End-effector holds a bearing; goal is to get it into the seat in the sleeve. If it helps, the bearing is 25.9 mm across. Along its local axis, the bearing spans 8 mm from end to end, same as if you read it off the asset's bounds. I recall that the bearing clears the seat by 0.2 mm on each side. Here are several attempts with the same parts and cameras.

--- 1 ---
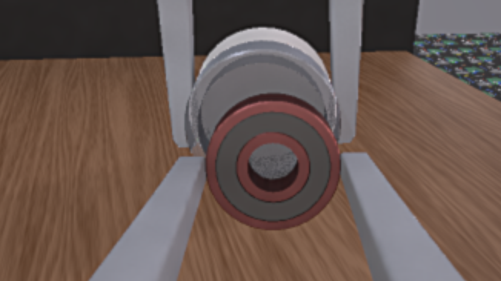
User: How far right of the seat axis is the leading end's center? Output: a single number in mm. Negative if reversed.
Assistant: 2
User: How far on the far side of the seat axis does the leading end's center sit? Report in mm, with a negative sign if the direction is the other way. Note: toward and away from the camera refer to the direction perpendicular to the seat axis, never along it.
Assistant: 6
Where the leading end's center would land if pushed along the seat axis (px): [272, 153]
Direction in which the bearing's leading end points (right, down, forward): [0.01, -0.26, 0.97]

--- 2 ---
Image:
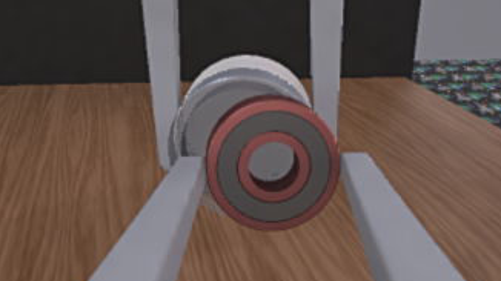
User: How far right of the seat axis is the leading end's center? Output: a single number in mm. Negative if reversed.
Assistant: 6
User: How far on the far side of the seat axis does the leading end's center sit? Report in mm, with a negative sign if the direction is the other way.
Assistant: 0
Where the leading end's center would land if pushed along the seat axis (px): [269, 150]
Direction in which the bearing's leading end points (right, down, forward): [-0.10, -0.20, 0.97]

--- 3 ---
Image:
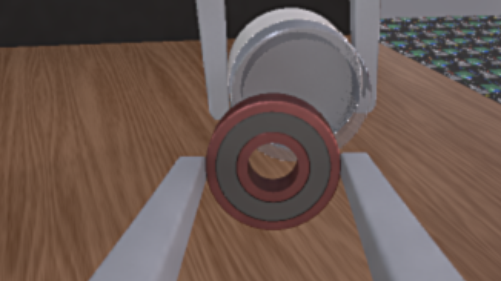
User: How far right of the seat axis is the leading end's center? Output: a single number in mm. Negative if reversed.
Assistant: -10
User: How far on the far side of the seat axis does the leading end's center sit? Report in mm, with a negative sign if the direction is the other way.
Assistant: 4
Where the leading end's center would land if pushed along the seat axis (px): [266, 129]
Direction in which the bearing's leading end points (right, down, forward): [0.01, -0.26, 0.97]

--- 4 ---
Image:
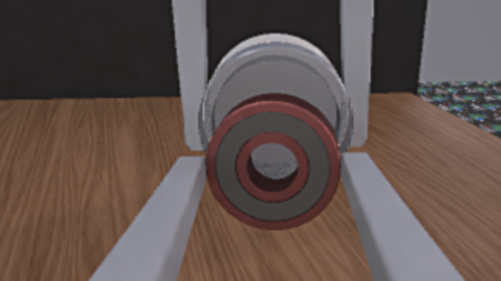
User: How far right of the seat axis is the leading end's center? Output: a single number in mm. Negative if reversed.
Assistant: 0
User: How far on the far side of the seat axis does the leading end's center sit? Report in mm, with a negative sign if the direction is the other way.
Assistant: 6
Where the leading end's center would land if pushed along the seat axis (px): [275, 152]
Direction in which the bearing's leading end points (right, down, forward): [0.10, -0.26, 0.96]

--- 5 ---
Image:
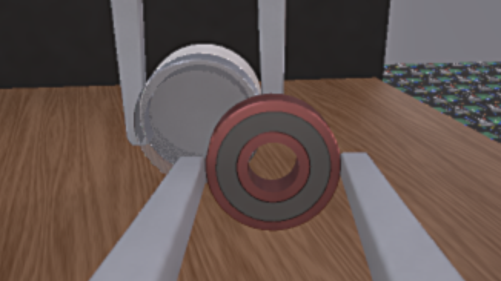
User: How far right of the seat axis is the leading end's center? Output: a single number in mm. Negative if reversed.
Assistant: 17
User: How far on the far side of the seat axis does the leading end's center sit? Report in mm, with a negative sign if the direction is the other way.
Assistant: -2
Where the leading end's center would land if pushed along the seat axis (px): [268, 120]
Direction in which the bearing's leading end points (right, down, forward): [-0.02, -0.23, 0.97]

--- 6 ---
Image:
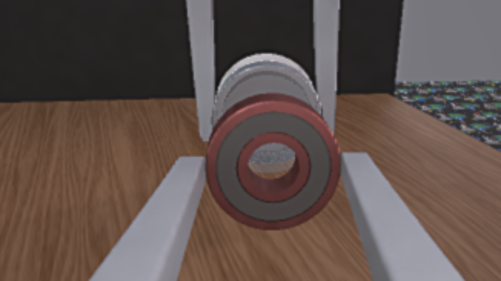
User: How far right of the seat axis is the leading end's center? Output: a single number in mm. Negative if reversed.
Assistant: 0
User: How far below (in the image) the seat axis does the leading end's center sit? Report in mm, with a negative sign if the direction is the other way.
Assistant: -5
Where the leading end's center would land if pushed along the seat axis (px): [266, 102]
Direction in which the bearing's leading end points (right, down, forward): [-0.06, -0.26, 0.97]

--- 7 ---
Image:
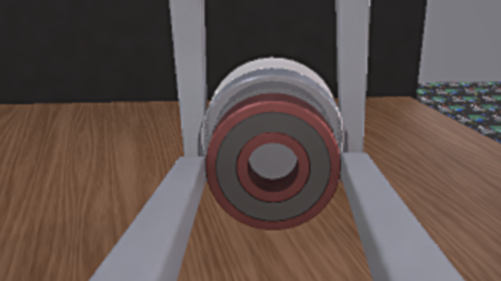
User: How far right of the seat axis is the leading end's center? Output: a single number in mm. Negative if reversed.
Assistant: 0
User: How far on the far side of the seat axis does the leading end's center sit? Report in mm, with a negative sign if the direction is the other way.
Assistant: 0
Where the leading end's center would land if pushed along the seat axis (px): [273, 150]
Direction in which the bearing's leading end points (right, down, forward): [0.01, -0.26, 0.97]

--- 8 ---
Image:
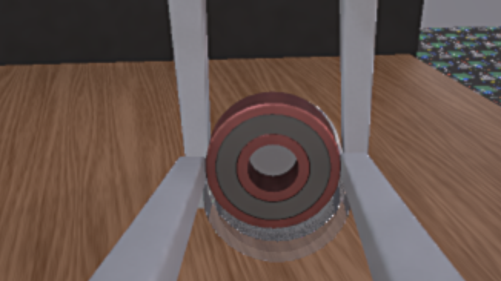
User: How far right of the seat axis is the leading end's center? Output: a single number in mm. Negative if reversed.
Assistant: -1
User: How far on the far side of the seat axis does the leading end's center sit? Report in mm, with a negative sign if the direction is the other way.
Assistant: -11
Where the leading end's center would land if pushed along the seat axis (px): [272, 149]
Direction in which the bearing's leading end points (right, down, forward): [0.01, -0.34, 0.94]
